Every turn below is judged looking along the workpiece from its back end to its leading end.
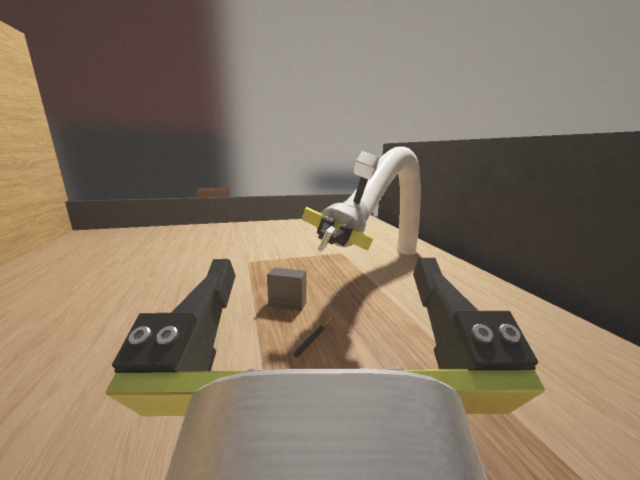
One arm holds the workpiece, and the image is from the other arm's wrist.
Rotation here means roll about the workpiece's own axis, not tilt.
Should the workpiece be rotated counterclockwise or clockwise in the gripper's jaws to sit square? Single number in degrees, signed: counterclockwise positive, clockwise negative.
-5
